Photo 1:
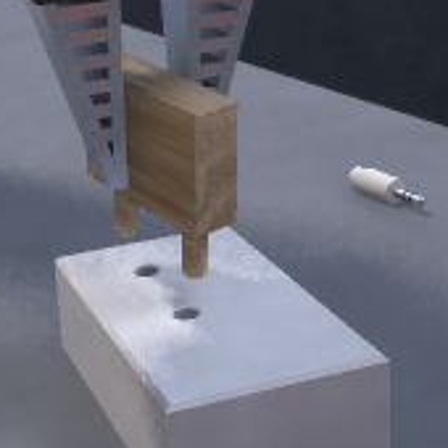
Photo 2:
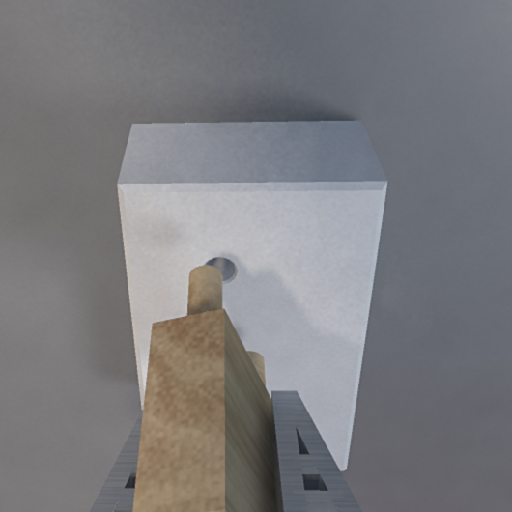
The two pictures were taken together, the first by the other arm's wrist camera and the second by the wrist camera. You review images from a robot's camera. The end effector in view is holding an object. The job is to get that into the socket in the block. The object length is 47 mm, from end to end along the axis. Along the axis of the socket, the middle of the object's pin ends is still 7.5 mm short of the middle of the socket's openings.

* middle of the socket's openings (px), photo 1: (165, 290)
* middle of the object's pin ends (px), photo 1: (159, 251)
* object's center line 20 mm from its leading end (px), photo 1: (158, 182)
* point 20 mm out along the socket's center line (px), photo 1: (160, 216)
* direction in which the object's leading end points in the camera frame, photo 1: [0.03, 0.90, 0.44]
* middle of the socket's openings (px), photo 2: (220, 320)
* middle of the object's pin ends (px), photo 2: (228, 318)
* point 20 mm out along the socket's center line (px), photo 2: (220, 395)
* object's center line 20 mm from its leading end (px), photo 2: (229, 409)
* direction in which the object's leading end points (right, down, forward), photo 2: [0.03, -0.62, 0.78]
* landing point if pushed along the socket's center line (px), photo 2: (228, 293)
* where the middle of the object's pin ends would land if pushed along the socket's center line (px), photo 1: (161, 278)

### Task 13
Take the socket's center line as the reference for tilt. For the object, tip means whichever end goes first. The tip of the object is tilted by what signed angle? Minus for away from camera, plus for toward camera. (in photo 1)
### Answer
-8°

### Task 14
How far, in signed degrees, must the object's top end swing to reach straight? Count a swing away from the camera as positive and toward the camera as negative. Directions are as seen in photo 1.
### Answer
+8°

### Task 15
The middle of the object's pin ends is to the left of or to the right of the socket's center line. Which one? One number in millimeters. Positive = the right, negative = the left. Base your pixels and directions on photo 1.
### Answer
-0.8

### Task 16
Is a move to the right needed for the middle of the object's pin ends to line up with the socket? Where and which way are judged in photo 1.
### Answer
yes

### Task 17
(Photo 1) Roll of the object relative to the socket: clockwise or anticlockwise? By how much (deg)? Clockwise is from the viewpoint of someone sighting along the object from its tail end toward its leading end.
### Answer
18 deg anticlockwise

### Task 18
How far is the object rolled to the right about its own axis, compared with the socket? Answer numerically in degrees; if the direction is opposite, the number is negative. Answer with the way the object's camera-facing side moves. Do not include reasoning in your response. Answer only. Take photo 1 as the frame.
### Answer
18

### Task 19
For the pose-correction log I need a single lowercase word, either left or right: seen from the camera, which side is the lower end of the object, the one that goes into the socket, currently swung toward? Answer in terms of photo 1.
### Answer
left

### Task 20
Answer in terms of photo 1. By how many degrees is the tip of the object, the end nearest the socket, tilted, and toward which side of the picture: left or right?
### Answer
2° to the left

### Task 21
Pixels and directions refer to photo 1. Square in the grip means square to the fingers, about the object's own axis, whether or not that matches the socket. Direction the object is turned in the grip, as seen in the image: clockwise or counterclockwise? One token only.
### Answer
counterclockwise

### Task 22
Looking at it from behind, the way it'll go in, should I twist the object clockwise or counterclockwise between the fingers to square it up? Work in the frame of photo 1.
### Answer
clockwise

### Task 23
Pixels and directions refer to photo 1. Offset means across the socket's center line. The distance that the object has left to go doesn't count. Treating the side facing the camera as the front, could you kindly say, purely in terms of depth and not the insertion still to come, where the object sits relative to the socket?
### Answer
Behind it

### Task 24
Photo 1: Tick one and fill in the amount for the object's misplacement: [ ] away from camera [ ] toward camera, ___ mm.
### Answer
Away from camera, 8.1 mm
